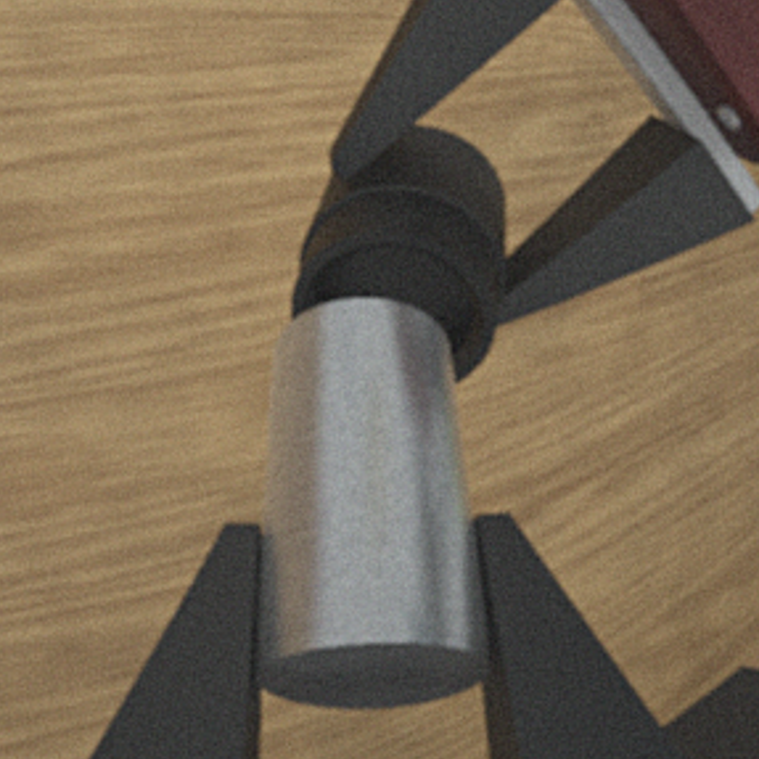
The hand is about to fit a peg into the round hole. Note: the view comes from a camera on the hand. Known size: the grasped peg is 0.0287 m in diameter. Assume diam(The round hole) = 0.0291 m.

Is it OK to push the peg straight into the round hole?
Not yet. Tilt the peg's back end 12.5° left and 7.9° to the near side, pivoting on its tip. Shift the peg 0.0037 m right and 0.0039 m to the far side. Then push it straight in.
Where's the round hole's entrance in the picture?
(392, 320)
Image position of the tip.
(361, 359)
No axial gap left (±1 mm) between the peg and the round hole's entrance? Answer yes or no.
No
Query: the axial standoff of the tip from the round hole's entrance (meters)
0.0168
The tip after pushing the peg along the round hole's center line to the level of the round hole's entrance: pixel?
(376, 299)
